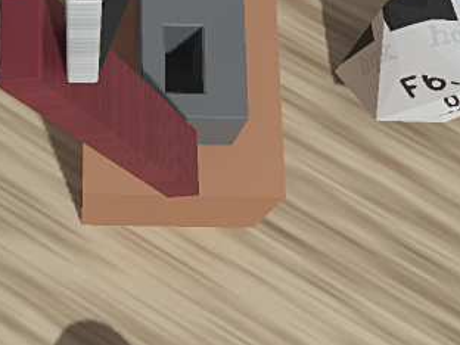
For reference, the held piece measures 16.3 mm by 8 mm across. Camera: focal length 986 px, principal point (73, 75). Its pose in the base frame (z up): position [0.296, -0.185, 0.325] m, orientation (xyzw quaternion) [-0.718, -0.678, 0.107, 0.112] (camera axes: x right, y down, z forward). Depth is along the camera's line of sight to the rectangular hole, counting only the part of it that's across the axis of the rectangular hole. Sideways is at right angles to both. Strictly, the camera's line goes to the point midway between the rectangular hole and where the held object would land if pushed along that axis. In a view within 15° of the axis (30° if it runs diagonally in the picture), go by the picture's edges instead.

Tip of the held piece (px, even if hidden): (182, 164)
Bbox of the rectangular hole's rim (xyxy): [164, 25, 203, 92]
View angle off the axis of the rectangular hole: 20 deg
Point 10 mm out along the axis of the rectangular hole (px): (188, 45)
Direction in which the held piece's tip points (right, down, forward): [0.37, 0.29, 0.88]
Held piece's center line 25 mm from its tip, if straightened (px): (194, 140)
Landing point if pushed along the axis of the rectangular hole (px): (182, 165)
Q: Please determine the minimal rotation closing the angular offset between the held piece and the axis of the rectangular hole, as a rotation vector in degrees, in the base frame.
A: [-21, 2, 0]
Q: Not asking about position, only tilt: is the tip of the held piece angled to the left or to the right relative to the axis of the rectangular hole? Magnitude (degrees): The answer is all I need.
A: Right, 20 deg
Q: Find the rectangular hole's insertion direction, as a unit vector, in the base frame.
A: [0.00, 0.00, -1.00]
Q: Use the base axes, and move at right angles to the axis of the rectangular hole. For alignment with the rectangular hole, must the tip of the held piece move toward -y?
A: No
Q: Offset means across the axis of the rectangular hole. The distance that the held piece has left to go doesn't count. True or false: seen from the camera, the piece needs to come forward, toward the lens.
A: False
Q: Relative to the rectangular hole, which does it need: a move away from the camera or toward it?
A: away
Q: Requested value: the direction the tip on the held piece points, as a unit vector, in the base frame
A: [0.03, 0.36, -0.93]
